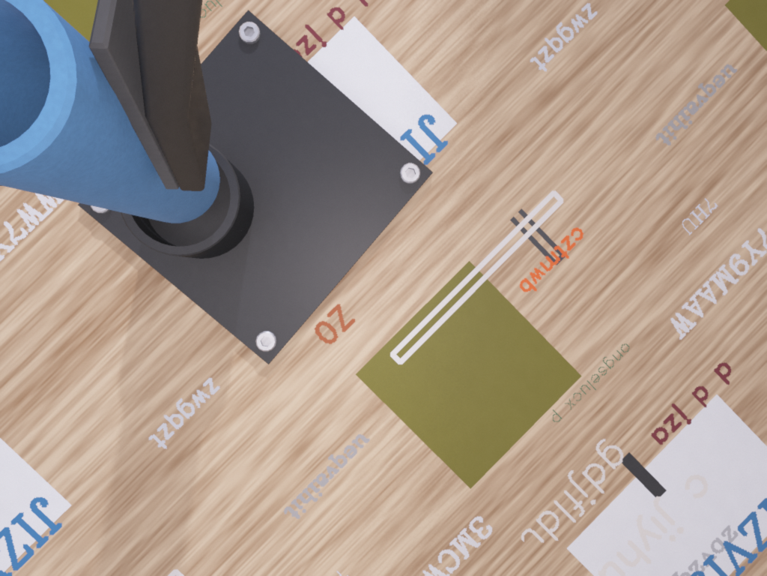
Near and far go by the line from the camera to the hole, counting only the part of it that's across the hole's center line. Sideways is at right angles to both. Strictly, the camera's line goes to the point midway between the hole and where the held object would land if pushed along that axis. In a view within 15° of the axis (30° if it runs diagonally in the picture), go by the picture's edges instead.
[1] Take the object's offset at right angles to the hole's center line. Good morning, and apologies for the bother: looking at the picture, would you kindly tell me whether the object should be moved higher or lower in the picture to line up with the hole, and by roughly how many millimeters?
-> Lower, by 3.6 mm

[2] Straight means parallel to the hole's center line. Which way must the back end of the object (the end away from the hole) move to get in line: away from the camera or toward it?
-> Away from the camera

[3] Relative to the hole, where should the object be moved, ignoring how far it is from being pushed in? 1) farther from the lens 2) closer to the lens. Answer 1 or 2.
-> 2

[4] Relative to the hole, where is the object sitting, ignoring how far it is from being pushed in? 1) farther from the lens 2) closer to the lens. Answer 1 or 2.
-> 1
